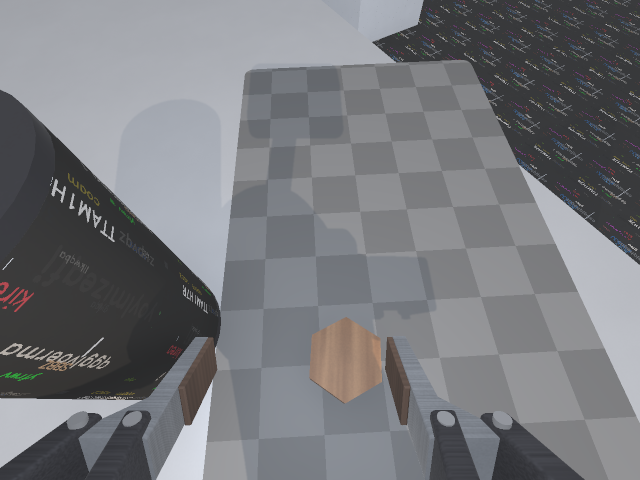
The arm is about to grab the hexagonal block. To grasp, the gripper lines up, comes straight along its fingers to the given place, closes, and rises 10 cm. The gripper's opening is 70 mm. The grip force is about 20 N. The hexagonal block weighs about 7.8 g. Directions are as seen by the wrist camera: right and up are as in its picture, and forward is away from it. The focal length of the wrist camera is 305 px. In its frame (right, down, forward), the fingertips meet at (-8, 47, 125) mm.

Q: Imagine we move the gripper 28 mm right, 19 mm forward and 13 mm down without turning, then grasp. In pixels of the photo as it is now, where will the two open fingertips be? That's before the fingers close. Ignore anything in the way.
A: (288, 366) and (437, 366)

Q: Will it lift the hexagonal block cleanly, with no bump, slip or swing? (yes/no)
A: yes

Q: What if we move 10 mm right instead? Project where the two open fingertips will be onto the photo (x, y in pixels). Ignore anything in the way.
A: (240, 353) and (411, 352)

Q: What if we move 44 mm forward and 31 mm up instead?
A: (242, 268) and (368, 267)

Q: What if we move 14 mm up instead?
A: (215, 320) and (385, 319)

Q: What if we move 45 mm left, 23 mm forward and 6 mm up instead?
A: (138, 323) and (281, 323)

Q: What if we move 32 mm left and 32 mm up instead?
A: (138, 275) and (308, 274)

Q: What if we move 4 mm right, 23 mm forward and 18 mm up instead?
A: (240, 300) and (384, 299)

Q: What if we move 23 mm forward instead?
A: (231, 336) and (375, 335)
